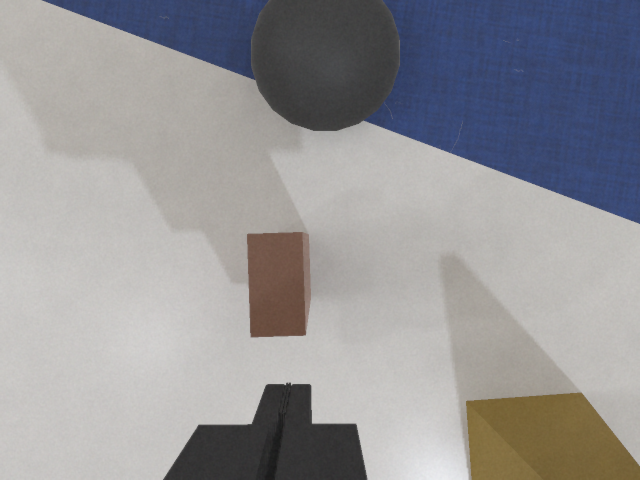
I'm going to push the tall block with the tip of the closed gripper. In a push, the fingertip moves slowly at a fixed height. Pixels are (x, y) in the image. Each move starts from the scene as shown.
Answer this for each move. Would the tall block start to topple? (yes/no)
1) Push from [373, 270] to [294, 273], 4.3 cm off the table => yes
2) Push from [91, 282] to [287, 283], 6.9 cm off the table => yes
